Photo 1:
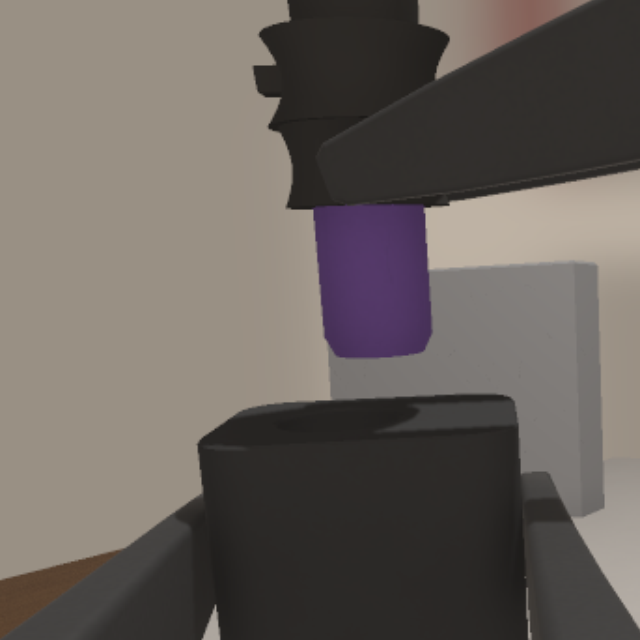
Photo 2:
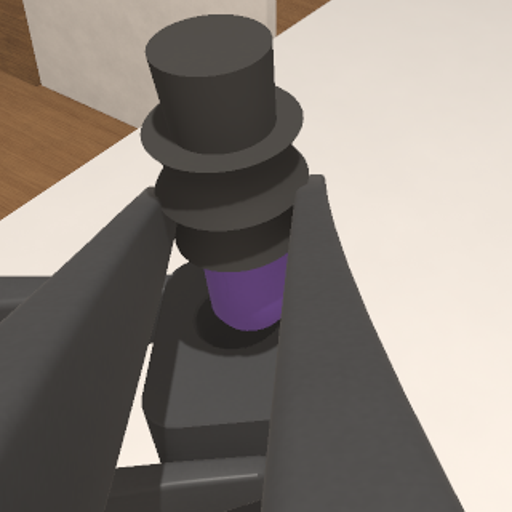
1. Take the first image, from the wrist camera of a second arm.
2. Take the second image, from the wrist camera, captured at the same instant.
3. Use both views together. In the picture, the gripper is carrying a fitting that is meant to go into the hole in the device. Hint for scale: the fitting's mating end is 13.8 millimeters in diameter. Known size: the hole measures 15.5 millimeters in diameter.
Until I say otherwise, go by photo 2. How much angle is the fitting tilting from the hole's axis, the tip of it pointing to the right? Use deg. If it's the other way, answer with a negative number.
0
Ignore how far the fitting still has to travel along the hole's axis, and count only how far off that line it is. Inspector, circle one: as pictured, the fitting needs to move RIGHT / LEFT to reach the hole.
Left
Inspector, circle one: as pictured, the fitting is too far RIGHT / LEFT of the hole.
Right
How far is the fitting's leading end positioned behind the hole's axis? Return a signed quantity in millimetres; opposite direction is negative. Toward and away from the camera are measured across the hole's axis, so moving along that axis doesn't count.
-5.9
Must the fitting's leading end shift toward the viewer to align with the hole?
no
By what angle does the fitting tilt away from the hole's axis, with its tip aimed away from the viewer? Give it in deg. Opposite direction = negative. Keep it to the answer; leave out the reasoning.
0
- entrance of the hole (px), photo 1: (339, 418)
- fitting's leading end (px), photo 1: (380, 352)
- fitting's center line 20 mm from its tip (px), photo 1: (368, 195)
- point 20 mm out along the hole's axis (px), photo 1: (326, 259)
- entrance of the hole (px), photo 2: (239, 312)
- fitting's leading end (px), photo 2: (254, 304)
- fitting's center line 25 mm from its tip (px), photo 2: (235, 194)
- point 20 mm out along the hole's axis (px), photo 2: (224, 232)
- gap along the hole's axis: 7.8 mm
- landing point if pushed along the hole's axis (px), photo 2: (259, 333)
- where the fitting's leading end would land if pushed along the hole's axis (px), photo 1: (384, 411)
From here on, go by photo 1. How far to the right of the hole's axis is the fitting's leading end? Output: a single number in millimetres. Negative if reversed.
5.7
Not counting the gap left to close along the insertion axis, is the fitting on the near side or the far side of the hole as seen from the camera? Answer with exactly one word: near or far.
far
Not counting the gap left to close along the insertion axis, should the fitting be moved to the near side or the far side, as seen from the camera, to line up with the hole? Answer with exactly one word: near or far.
near
